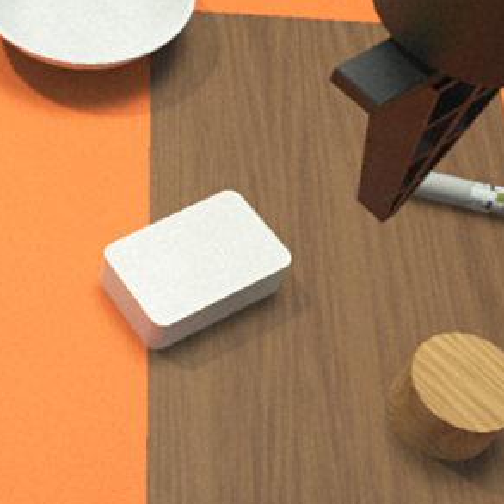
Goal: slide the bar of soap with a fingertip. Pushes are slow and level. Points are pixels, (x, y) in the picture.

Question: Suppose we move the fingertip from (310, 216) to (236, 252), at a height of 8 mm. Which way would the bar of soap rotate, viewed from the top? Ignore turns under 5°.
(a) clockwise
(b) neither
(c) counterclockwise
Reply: b
